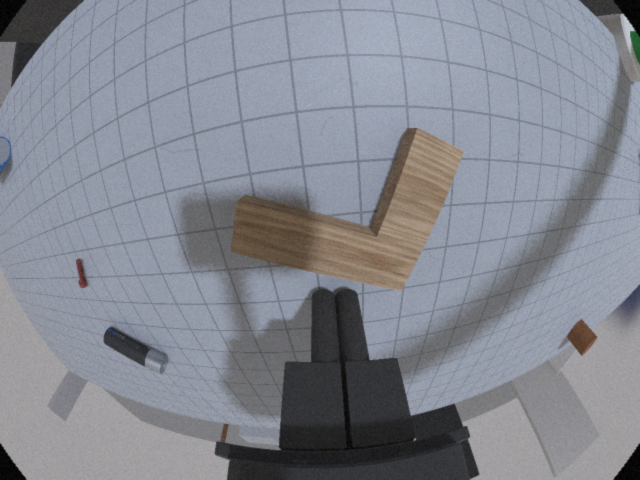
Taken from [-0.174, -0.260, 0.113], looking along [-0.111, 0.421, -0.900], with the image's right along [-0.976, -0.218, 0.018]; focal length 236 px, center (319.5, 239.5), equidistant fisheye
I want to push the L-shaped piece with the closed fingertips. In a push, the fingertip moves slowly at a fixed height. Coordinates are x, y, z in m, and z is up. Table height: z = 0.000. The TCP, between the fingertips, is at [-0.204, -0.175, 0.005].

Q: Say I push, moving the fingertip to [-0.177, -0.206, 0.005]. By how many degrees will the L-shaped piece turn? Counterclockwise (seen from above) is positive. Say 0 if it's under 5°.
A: -21

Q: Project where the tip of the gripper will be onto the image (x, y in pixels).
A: [299, 243]

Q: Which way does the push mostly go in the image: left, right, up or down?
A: up

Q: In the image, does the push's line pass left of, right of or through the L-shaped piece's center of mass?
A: Left of it
